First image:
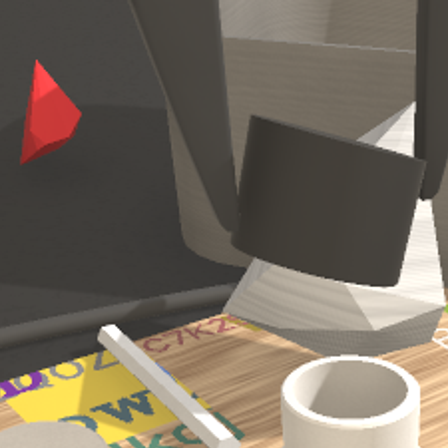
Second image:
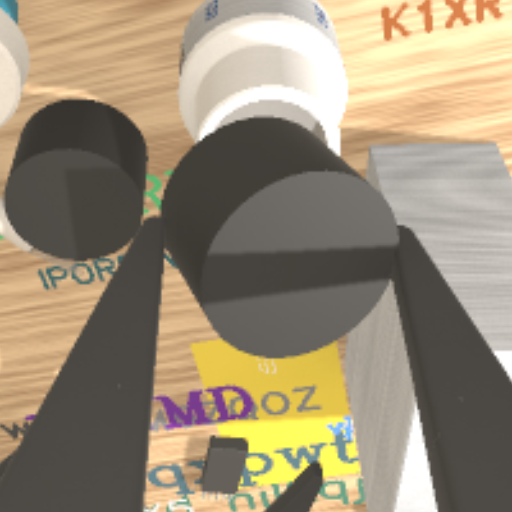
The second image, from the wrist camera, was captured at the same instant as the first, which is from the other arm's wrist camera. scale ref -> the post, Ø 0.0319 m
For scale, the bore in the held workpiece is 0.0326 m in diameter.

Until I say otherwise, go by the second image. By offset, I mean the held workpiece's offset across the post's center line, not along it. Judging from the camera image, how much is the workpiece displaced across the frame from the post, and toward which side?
4 mm toward the left
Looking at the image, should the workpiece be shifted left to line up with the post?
No
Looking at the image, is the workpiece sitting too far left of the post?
Yes
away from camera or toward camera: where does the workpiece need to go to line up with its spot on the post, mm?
away from camera, 7 mm
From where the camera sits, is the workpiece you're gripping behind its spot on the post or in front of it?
In front
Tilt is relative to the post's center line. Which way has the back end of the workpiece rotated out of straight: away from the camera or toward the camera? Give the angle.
Toward the camera, 8°
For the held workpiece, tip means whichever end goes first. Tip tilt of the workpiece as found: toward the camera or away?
As found, the tip is tilted 8° away from the camera.
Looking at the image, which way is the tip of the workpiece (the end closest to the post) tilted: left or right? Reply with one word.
left
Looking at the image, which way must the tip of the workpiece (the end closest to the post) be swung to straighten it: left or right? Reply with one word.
right
